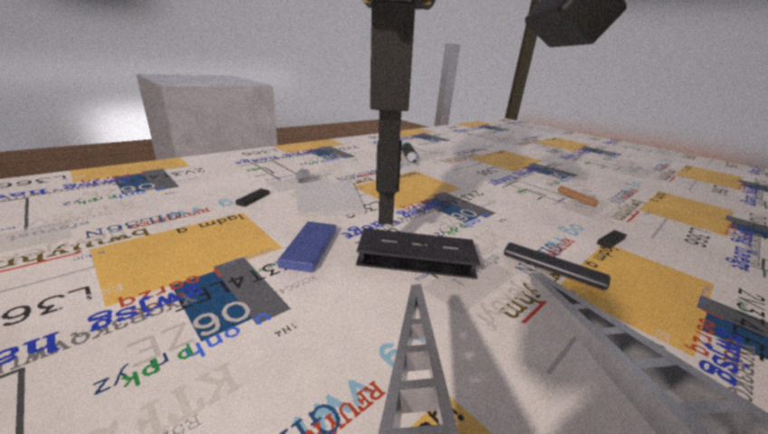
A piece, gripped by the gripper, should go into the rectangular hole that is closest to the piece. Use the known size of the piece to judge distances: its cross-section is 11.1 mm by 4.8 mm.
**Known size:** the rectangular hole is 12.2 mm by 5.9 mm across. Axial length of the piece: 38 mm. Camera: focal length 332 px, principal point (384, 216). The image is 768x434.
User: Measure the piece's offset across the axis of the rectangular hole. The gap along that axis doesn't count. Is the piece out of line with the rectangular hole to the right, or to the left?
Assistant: left
